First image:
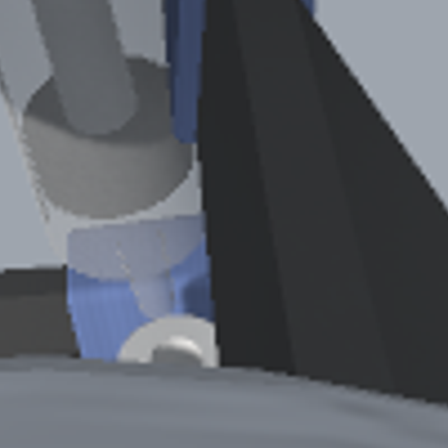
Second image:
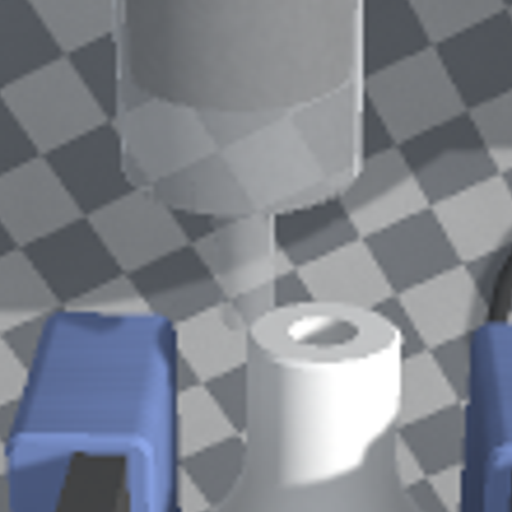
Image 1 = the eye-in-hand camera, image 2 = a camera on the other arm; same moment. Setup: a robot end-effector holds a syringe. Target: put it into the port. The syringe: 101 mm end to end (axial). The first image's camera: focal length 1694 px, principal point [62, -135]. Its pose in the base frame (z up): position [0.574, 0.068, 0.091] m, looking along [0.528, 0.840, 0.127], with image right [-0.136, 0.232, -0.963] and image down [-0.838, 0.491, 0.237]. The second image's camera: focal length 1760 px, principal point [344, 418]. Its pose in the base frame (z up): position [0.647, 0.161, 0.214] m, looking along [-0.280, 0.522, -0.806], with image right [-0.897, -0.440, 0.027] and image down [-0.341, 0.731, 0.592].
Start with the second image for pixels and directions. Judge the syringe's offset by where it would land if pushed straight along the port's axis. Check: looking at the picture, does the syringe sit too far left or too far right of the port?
Too far left
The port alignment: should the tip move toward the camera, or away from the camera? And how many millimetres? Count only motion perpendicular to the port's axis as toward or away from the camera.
1.2 mm away
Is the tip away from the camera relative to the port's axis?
No
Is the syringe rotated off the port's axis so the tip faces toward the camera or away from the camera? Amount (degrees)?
6° away
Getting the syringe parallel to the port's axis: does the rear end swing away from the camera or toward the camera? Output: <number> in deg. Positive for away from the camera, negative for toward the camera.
6
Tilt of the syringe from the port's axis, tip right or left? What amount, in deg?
1° right
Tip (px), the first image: [157, 303]
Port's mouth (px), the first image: [176, 359]
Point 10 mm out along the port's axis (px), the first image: [167, 284]
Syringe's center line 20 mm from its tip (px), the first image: [112, 147]
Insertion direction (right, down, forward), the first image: [0.12, 0.82, 0.56]
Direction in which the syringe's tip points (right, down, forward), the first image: [0.22, 0.81, 0.54]
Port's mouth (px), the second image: [323, 331]
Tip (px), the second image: [245, 319]
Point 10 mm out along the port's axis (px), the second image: [327, 196]
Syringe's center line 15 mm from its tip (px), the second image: [241, 117]
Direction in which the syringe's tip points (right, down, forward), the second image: [-0.01, 0.83, 0.56]
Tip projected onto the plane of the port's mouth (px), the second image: [245, 337]
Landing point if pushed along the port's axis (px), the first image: [159, 313]
